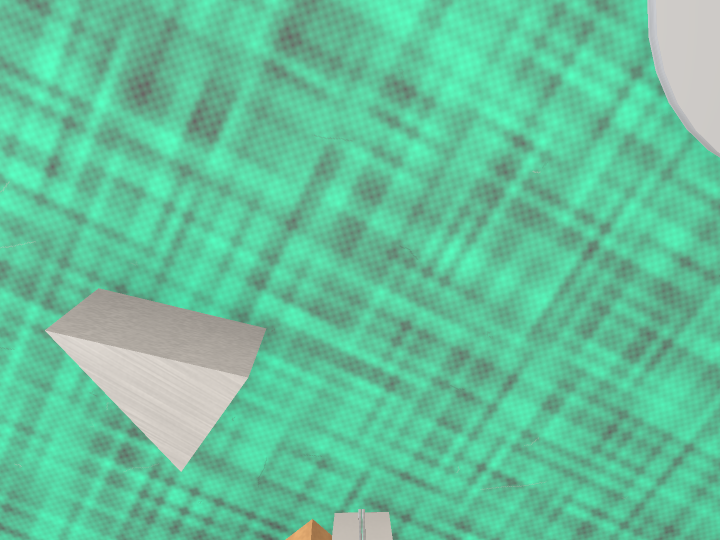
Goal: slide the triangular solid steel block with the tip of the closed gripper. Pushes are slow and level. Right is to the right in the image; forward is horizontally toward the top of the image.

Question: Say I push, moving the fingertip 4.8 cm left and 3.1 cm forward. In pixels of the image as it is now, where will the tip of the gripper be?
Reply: (173, 428)

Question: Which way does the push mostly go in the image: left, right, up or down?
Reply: left

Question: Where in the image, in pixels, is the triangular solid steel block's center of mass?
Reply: (177, 367)

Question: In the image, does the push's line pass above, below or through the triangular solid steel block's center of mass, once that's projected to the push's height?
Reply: Below it

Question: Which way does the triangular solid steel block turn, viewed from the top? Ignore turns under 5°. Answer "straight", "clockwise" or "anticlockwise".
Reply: clockwise
